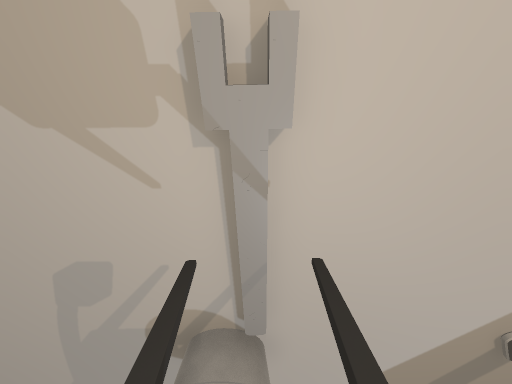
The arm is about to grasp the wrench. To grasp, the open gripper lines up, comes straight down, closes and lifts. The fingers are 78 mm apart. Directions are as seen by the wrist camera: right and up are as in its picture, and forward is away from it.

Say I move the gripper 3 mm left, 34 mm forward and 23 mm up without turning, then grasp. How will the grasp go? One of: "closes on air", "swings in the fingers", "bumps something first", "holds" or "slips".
holds
